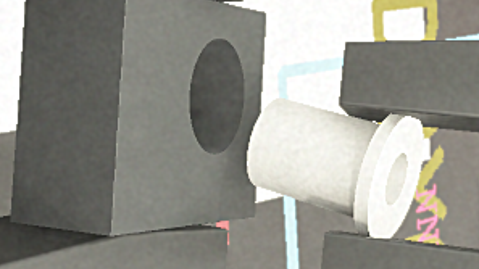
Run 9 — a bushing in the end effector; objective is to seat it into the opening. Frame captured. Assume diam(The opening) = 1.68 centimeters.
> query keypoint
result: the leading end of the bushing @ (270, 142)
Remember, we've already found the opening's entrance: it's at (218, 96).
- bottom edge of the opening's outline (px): (214, 154)
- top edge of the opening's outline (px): (222, 38)
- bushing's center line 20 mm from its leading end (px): (395, 178)
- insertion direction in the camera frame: [-0.85, -0.04, 0.53]
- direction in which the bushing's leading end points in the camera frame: [-0.82, -0.22, 0.54]
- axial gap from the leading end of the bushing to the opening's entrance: 4 mm
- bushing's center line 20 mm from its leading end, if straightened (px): (399, 153)
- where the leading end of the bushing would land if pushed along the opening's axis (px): (247, 140)
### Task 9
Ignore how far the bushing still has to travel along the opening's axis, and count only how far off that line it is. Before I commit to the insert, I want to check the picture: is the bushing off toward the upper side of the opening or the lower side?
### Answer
It's off toward the lower side in the picture.
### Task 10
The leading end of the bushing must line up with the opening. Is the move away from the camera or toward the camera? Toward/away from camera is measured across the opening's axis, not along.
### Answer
toward
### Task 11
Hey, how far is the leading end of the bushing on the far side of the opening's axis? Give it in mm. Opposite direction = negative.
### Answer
10
